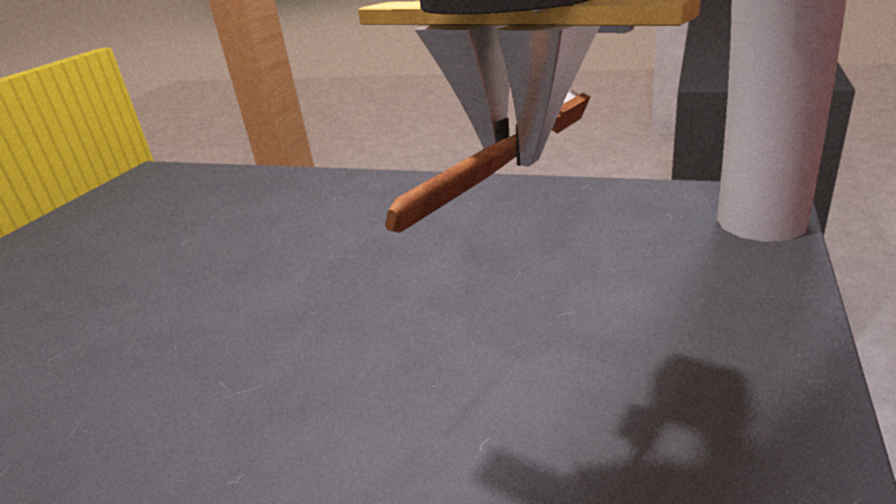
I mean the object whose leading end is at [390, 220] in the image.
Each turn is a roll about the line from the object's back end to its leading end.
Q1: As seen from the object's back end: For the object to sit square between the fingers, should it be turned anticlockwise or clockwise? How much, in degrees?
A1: Clockwise, 23°
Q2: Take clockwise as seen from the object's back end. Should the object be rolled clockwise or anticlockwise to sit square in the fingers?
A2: Clockwise
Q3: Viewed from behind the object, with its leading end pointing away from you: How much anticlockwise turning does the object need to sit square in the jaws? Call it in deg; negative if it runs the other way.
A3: -23
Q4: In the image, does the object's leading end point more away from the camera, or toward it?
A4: Toward
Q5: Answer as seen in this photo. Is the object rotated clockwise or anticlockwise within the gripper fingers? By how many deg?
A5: Clockwise, 23°
